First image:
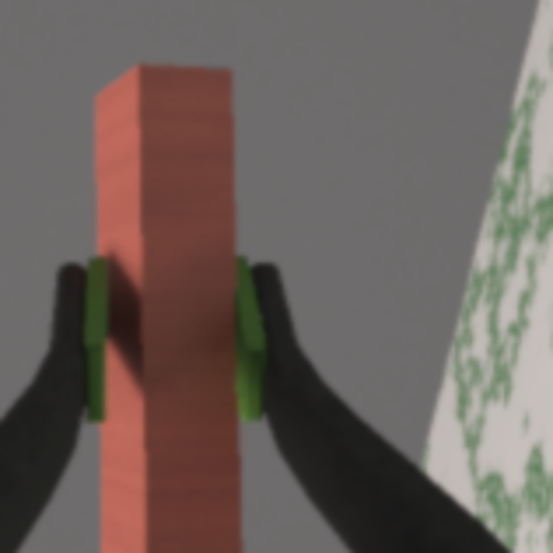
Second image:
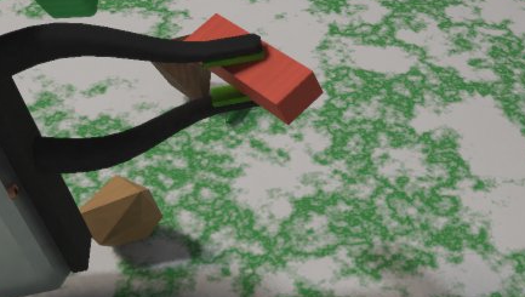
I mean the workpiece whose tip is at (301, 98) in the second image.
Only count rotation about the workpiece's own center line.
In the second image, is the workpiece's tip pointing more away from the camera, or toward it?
Toward
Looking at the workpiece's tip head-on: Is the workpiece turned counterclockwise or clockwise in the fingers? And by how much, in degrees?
Counterclockwise, 17°
